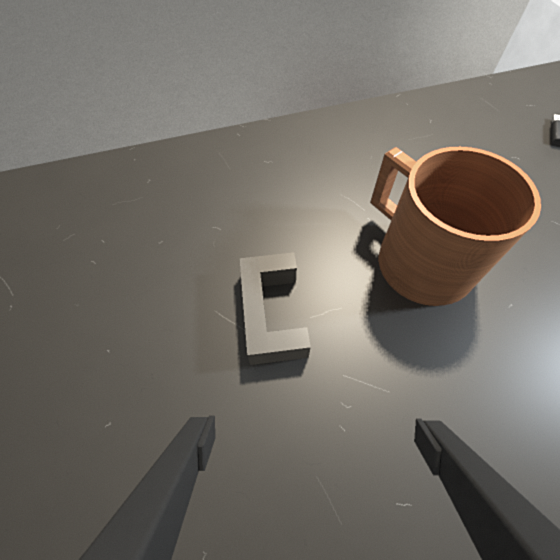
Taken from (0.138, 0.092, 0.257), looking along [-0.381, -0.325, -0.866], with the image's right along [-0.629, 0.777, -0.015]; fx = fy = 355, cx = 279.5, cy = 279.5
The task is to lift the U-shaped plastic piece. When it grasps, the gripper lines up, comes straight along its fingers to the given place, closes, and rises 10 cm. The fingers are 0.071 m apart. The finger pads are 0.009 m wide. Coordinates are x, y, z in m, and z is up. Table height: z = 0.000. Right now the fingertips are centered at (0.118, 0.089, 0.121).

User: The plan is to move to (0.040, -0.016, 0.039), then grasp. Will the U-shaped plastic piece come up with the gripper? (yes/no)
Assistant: no

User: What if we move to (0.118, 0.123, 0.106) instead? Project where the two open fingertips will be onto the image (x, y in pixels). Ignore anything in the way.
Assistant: (289, 494) and (486, 498)

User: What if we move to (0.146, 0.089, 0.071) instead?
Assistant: (190, 494) and (349, 497)

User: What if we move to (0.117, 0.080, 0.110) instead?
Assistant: (205, 412) and (386, 415)

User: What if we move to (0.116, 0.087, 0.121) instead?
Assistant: (214, 417) and (410, 420)

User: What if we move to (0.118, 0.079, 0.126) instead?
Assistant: (192, 405) and (393, 408)

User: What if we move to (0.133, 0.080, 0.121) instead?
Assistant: (167, 442) and (369, 446)

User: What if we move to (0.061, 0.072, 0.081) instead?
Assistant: (280, 326) and (414, 327)

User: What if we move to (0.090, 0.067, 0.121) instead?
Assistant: (224, 331) and (398, 333)
